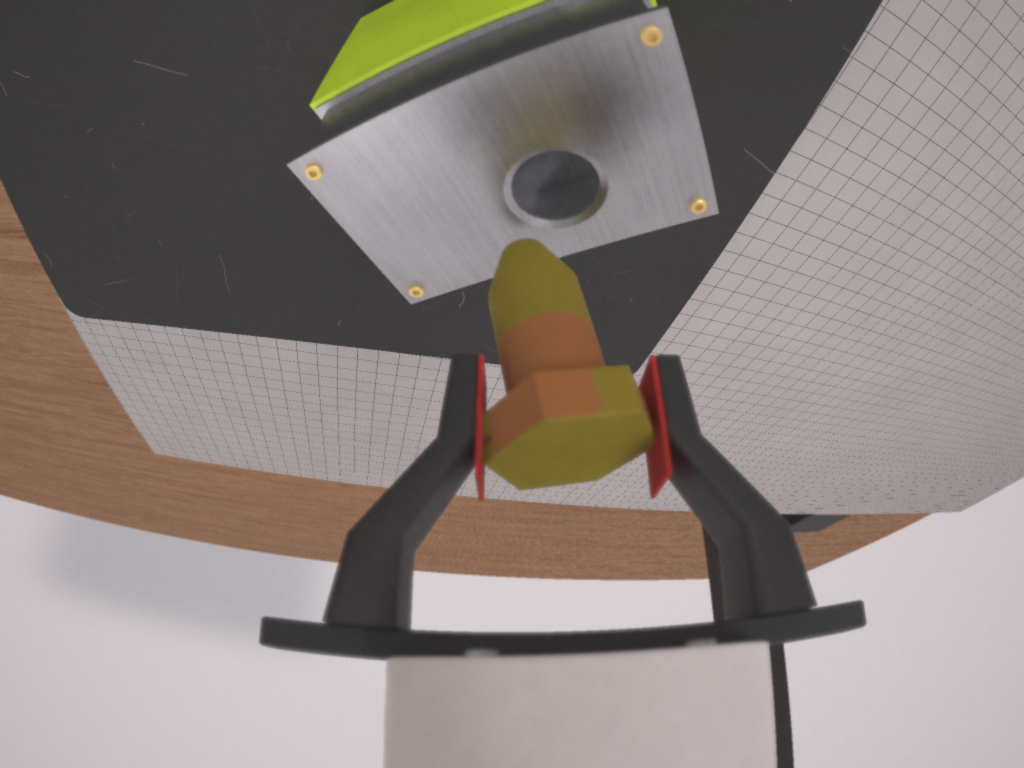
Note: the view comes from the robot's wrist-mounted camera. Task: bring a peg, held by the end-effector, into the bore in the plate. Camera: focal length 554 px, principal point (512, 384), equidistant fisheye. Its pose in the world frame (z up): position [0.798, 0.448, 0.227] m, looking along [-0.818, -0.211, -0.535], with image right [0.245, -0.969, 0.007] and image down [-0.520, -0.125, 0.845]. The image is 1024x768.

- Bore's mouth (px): (556, 190)
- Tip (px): (523, 254)
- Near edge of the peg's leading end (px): (521, 238)
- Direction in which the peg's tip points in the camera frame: [-0.17, -0.84, 0.52]
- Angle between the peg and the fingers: 10°
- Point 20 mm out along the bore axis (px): (561, 240)
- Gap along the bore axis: 1.00 cm
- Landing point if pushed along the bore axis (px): (522, 230)
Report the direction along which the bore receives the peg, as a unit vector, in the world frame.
[0.00, 0.00, -1.00]
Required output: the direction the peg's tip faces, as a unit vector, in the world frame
[-0.03, 0.16, -0.99]
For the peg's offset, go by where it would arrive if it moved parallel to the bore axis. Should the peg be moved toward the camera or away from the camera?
toward the camera
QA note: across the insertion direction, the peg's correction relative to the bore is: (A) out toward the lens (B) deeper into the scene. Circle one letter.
A
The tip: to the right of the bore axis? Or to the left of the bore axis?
Left
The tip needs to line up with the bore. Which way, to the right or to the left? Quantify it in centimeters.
Right, 0.99 cm
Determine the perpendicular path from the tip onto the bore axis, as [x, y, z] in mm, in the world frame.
[16.3, -4.9, 0.0]
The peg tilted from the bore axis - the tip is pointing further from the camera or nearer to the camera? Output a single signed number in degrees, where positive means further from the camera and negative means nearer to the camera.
-1
